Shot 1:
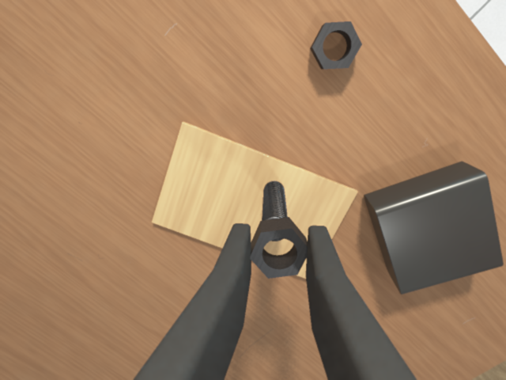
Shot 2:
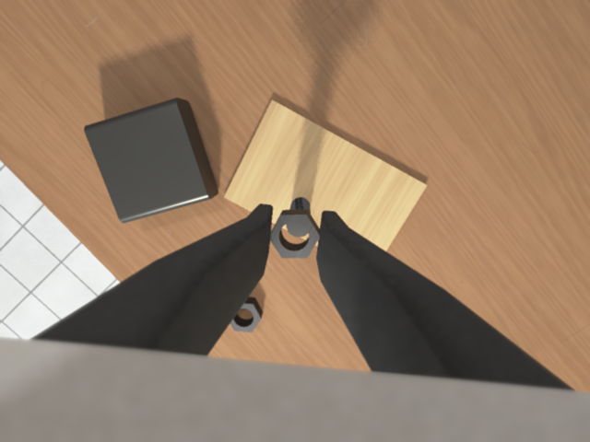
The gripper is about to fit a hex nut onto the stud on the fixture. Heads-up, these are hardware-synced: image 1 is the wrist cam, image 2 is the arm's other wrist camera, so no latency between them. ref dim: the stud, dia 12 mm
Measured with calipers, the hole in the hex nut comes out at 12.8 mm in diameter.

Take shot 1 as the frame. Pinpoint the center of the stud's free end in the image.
(275, 229)
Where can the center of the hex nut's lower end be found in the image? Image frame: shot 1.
(277, 240)
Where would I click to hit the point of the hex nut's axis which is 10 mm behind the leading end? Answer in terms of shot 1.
(279, 253)
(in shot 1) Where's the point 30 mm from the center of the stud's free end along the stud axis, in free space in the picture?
(276, 272)
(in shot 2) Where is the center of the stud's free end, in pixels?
(298, 225)
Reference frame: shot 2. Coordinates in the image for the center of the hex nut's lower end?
(295, 230)
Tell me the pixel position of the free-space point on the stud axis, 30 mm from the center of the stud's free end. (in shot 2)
(296, 244)
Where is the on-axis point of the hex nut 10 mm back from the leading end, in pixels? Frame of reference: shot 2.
(293, 236)
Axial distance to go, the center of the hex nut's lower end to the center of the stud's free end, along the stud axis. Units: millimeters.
9.1 mm
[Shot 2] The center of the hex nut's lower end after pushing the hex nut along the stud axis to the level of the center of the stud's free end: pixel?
(296, 225)
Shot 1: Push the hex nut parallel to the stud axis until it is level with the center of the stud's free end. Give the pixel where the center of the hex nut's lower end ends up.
(277, 229)
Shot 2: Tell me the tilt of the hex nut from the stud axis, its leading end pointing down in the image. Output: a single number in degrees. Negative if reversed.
-1
